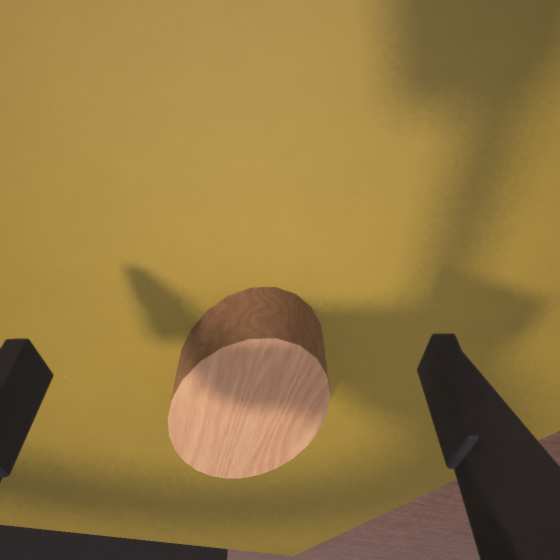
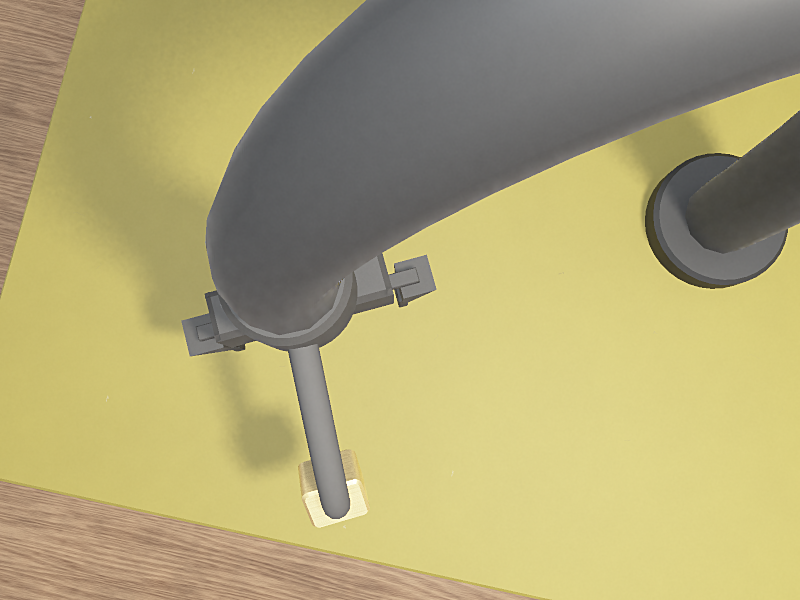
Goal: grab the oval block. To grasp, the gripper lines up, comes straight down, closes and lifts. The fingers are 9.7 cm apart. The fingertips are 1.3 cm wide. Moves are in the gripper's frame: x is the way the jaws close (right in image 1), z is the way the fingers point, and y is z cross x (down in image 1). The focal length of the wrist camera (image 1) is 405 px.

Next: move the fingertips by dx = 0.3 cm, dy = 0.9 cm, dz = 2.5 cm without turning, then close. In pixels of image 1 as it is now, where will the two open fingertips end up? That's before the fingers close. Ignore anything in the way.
[97, 307] and [405, 303]

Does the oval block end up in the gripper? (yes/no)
no

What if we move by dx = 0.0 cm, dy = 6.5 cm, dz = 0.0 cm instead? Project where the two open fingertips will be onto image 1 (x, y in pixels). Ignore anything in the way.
[114, 461] and [379, 456]
